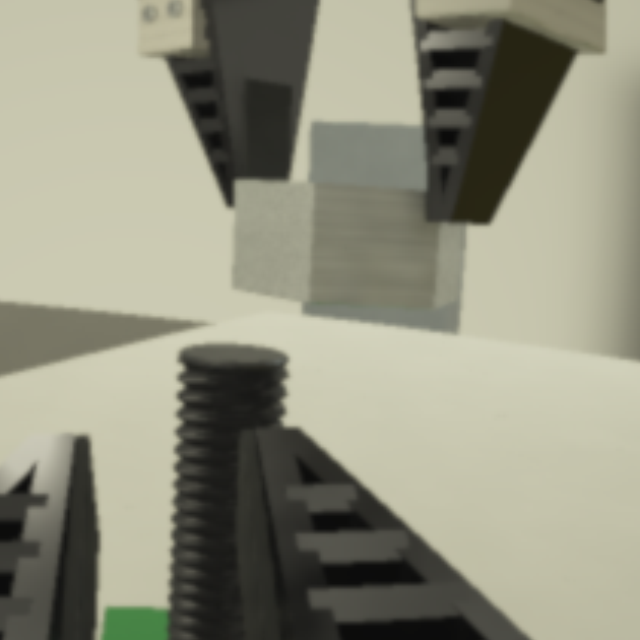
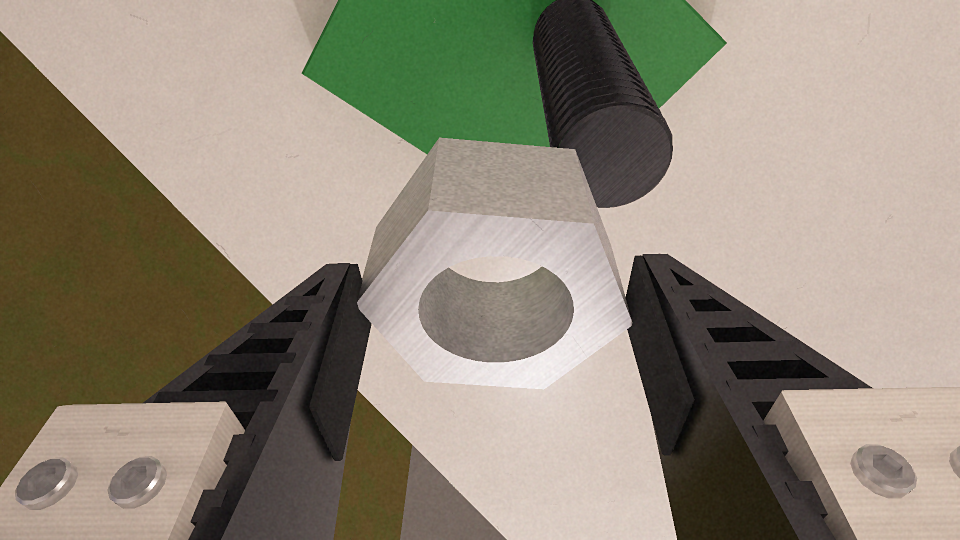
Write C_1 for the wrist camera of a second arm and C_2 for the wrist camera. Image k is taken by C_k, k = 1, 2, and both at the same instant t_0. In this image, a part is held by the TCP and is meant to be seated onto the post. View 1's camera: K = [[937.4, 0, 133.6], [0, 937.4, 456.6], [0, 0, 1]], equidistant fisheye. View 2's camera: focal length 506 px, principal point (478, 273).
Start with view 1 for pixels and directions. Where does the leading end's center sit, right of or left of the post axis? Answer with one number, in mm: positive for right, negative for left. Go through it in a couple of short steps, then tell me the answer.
Leading end at (347, 294), post at (233, 352)
Gap along the axis ≈ 14.6 mm
Pushed straight on, it lands at (342, 369)
Its miss has a component of 109.4 px right
Scale that way ≈ 5.02 px/mm
Offset = 109.4 / 5.02 = 21.8 mm
So: 21.8

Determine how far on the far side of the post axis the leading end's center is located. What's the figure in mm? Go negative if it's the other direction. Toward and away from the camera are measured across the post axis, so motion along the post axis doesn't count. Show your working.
View 1: leading end at (347, 294), post at (233, 352)
View 2: leading end at (494, 235), post at (613, 162)
Let g be the gap along the axis, d the offset away from view 1's camera, and s the offset to the right in view 1
s ≈ 21.8 mm
In view 1 it looks 12.2 mm out along the axis: 0.99 g + 0.17 d - 0.01 s = 12.2
In view 2 it looks 4.7 mm out along the axis: 0.54 g + 0.79 d + 0.28 s = 4.7
Solving: g = 14.6 mm, d = -11.7 mm
So: -11.7

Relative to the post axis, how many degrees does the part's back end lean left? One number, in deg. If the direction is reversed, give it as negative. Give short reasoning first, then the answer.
Leading end at (347, 294)
20 mm back along its center line: (353, 188)
If it were straight, that would be at (353, 188)
The difference has a component of 0.0 px left
At about 5.32 px/mm, that's 0.0 / 5.32 = 0.0 mm
Its back end leans asin(0.0 / 20) = 0° that way
So: 0
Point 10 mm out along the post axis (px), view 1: (236, 303)
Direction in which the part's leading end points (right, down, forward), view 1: [-0.02, 0.96, 0.28]
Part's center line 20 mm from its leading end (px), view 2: (495, 313)
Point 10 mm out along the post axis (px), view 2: (623, 189)
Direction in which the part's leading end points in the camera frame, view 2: [0.02, -0.68, 0.74]
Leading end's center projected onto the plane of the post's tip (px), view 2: (494, 192)
